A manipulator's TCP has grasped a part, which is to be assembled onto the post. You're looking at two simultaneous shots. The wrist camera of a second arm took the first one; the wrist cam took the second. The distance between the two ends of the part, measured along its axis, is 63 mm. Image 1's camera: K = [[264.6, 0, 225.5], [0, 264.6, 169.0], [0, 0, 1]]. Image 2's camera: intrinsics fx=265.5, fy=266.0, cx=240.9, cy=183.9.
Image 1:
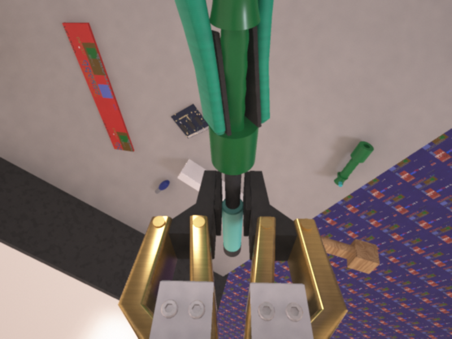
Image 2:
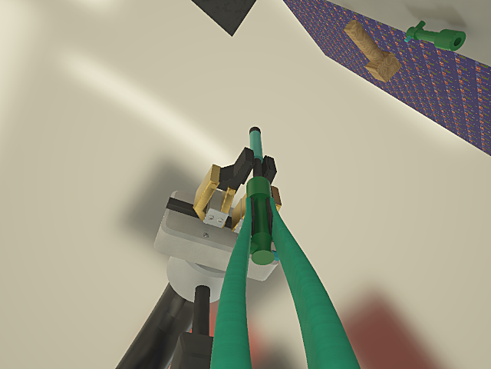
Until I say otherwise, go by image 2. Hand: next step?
It's lined up and straight, so slide it straight on.
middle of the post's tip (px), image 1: [233, 172]
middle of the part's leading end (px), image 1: [233, 158]
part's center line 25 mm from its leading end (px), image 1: [233, 106]
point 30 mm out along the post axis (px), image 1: [233, 115]
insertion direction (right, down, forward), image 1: [0.01, 0.63, 0.77]
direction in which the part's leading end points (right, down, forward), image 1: [0.01, 0.63, 0.77]
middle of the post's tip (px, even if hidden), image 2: [257, 178]
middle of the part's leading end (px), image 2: [258, 185]
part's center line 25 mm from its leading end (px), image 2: [259, 209]
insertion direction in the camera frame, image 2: [0.01, -0.60, 0.80]
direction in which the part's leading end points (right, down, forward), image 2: [0.01, -0.60, 0.80]
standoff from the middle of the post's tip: 8.9 mm
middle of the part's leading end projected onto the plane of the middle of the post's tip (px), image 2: [257, 178]
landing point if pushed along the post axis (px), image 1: [233, 172]
